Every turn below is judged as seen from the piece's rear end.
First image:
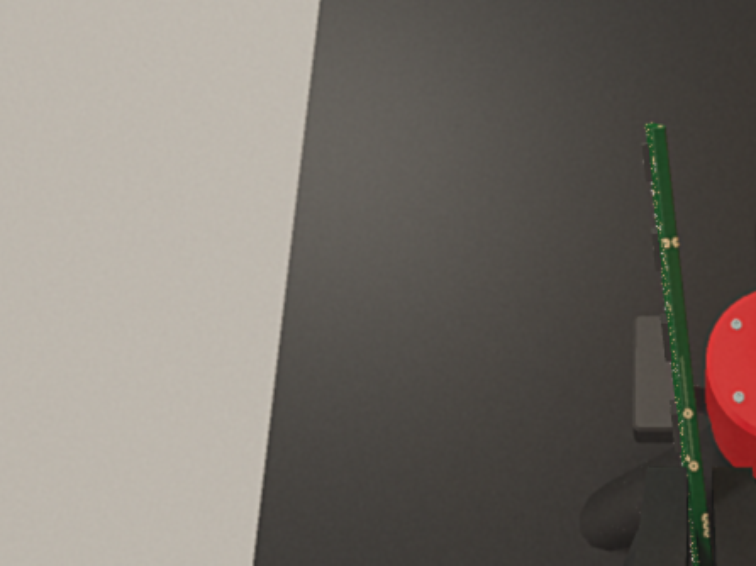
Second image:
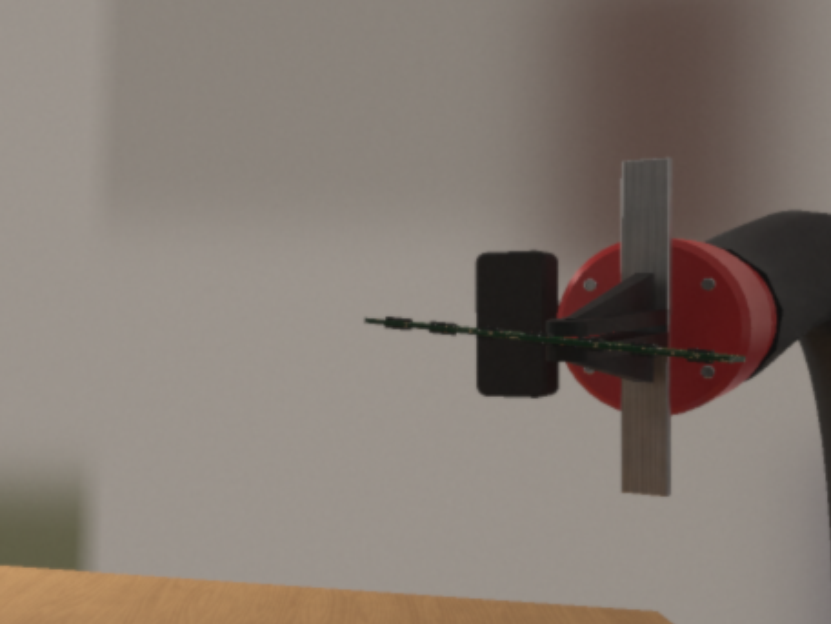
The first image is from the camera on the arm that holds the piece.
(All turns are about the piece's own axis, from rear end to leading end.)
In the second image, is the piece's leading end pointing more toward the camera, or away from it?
toward
